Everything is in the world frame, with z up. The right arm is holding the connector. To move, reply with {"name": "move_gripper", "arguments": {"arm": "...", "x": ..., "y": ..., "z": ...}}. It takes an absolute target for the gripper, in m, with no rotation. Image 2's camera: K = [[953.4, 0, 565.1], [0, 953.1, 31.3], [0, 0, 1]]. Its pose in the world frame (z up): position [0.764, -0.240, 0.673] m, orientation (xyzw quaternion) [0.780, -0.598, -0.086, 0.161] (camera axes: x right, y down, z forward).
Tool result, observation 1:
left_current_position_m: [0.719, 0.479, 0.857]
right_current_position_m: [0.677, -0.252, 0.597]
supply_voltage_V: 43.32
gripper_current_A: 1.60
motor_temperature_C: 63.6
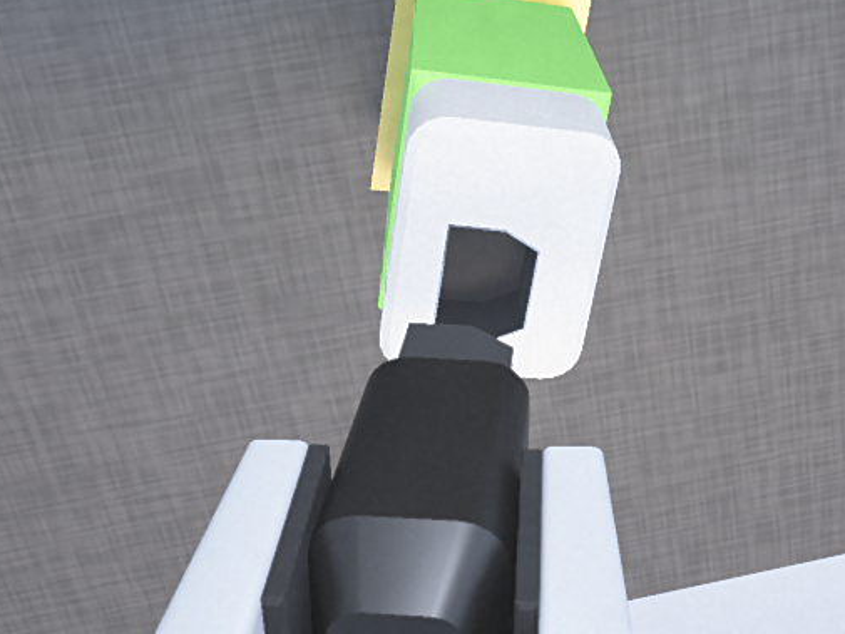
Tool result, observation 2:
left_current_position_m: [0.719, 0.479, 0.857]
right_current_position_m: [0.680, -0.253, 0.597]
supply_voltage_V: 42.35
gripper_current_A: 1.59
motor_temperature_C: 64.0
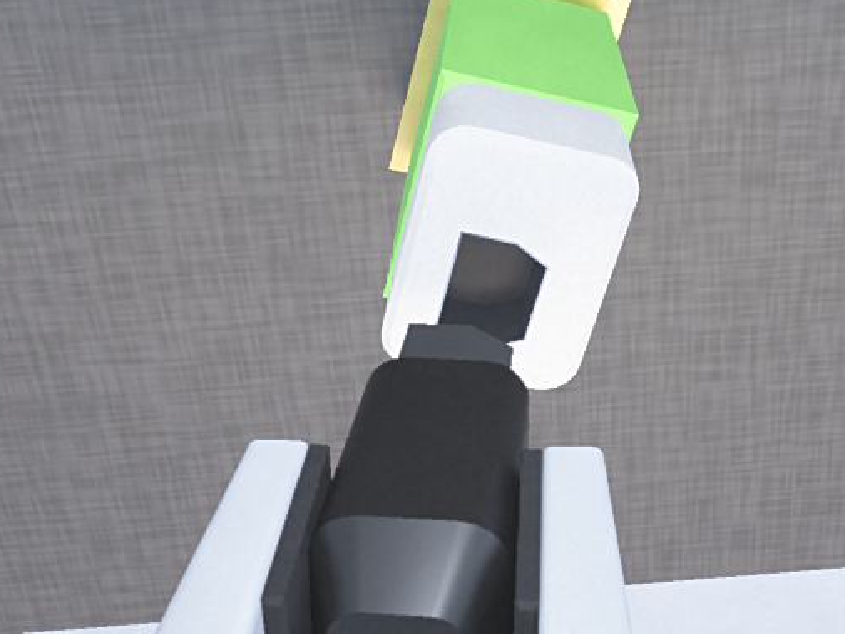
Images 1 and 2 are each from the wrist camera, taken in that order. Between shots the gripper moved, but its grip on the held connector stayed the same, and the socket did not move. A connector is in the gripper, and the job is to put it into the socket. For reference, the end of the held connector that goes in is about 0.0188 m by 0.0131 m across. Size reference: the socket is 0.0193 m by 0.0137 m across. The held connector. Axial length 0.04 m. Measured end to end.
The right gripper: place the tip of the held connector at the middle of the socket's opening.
{"name": "move_gripper", "arguments": {"arm": "right", "x": 0.678, "y": -0.257, "z": 0.574}}
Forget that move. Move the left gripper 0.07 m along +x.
{"name": "move_gripper", "arguments": {"arm": "left", "x": 0.789, "y": 0.479, "z": 0.857}}
